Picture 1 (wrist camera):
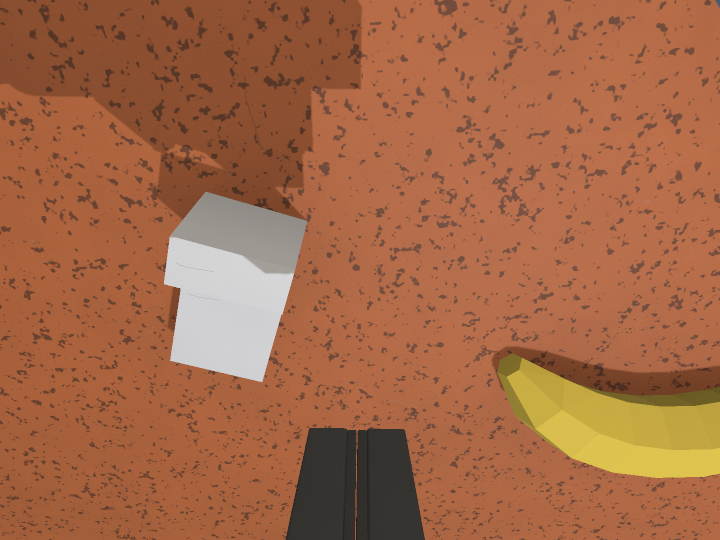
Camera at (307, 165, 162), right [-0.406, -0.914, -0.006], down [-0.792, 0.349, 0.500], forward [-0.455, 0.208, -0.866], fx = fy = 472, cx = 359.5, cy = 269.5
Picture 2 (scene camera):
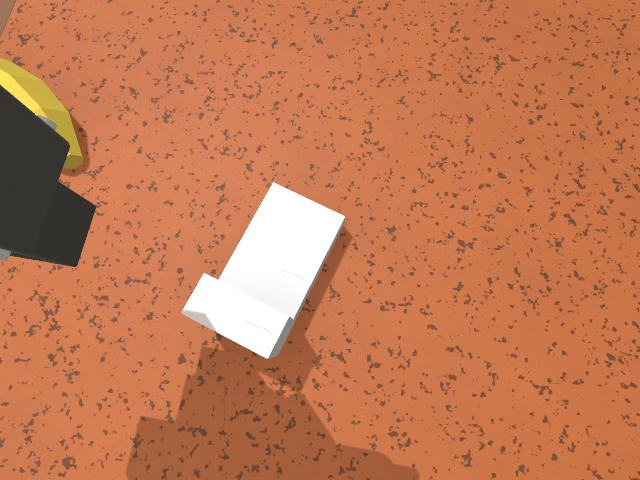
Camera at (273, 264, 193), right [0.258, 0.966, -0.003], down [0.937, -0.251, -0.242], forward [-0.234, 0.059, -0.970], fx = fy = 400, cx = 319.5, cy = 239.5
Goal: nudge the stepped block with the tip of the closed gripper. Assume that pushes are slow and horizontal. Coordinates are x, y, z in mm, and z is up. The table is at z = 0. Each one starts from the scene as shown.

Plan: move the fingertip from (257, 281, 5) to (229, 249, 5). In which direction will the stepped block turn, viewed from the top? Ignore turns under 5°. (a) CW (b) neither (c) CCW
c

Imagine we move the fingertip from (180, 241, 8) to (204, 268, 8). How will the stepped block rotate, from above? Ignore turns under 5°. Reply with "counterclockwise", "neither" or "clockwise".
clockwise

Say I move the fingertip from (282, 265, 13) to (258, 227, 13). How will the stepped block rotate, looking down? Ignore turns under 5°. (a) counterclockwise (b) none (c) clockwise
c

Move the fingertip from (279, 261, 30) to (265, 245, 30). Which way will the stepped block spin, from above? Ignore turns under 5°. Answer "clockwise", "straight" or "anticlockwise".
clockwise

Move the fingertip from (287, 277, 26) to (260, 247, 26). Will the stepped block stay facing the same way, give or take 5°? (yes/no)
no
